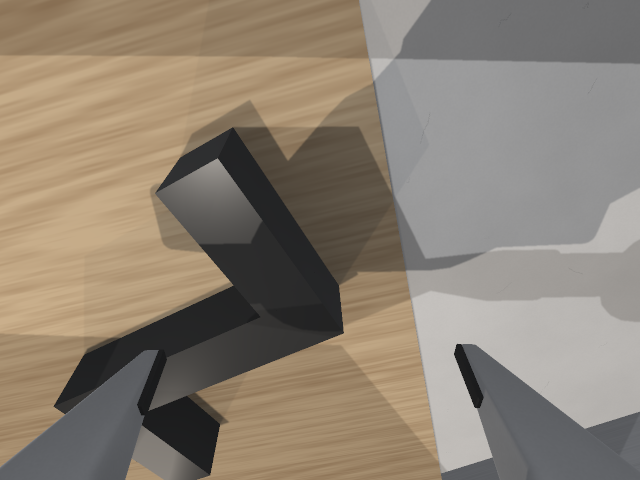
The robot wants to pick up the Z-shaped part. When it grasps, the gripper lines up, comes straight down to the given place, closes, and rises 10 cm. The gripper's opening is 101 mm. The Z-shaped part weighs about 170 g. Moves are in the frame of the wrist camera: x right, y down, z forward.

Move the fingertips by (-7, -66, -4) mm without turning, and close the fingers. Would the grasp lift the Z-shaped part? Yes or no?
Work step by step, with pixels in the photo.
Open fingertips: (140, 161) and (438, 159)
Their height above the table: 16 mm
Way in: clear.
The fingers overlap it by 14 mm from their tips.
They only catch its edge, so the first finger pushes it aside.
Answer: No
